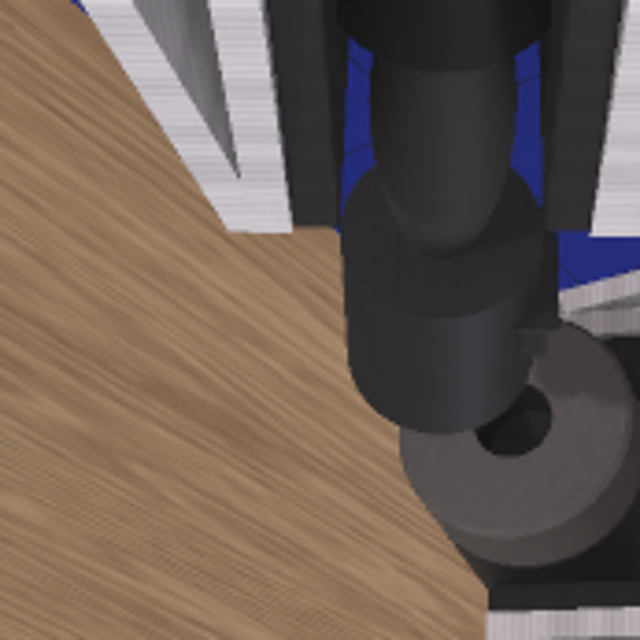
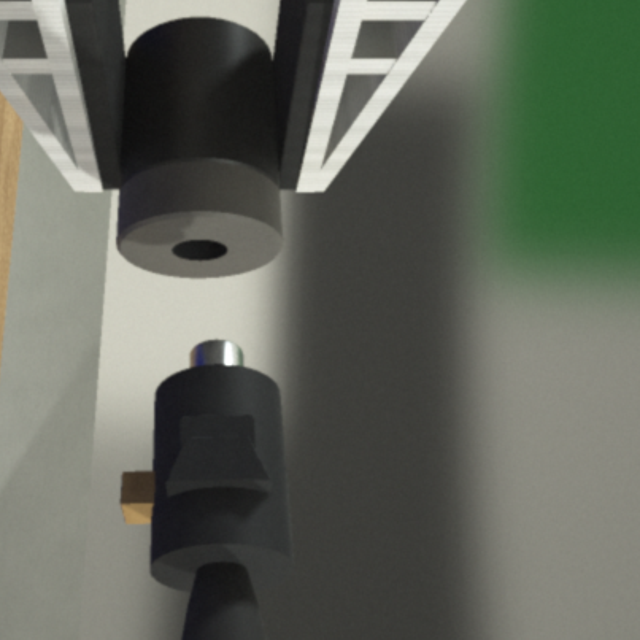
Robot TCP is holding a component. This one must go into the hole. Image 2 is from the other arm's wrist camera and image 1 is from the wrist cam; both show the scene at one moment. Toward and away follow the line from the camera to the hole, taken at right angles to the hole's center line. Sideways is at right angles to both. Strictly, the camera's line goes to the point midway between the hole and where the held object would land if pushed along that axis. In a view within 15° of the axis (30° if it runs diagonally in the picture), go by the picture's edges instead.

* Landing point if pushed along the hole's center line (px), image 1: [479, 442]
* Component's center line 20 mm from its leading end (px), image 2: [222, 570]
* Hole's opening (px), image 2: [199, 250]
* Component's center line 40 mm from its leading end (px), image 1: [444, 17]
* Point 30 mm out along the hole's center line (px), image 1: [384, 201]
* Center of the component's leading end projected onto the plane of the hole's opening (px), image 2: [215, 259]
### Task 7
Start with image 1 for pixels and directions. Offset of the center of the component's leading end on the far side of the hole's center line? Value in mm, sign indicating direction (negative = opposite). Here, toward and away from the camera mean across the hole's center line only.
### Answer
-0.2
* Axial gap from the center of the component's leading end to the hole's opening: 10.0 mm
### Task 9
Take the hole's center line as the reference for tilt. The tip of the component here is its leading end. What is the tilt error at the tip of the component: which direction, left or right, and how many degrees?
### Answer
Left, 14°
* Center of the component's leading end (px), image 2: [216, 353]
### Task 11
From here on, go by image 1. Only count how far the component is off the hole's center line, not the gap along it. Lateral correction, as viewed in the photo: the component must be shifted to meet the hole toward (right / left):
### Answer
Right
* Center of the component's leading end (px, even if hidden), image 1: [439, 380]
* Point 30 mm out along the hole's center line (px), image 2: [200, 583]
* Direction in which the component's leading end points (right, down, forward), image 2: [-0.01, -0.69, 0.72]
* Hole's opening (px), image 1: [512, 419]
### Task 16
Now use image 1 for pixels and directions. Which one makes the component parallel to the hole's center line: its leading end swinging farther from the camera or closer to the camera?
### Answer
Closer
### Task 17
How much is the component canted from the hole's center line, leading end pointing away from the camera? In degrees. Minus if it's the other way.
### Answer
+9
